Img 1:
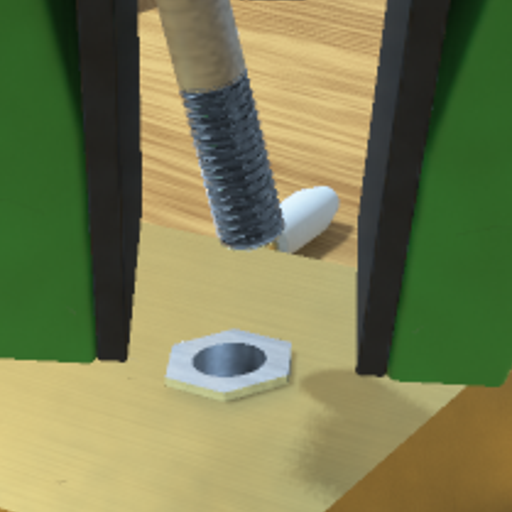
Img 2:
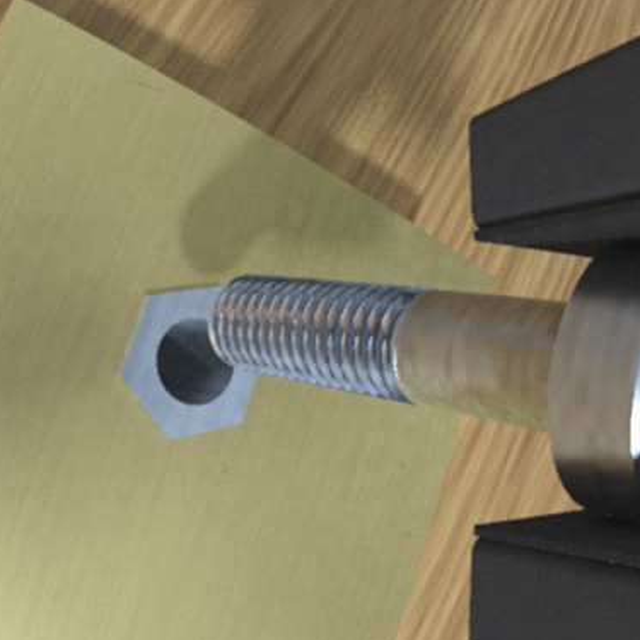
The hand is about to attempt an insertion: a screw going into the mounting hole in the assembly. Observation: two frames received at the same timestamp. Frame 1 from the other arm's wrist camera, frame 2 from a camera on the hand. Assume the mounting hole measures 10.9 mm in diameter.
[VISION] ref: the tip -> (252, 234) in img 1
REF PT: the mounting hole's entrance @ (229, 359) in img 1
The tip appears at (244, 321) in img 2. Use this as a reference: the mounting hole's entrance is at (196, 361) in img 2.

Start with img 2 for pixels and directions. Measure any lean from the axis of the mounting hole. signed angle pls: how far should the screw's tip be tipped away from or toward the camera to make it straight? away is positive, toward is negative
+7°

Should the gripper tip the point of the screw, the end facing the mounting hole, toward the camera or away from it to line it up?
Away from it

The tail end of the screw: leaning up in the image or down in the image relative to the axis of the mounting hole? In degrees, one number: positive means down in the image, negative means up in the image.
+9

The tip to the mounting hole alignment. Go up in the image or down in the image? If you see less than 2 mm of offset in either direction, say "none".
Down

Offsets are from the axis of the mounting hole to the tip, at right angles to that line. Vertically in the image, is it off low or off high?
High

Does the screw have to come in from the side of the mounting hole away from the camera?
No

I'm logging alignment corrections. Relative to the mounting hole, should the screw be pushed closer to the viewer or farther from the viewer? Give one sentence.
It should be pushed farther from the viewer.
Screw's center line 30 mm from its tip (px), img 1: (204, 45)
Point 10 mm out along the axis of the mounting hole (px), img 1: (224, 297)
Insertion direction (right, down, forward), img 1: [0.07, 0.92, 0.39]
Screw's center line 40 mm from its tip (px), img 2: (585, 371)
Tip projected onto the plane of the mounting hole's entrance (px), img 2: (168, 330)
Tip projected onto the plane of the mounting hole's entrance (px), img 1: (259, 349)
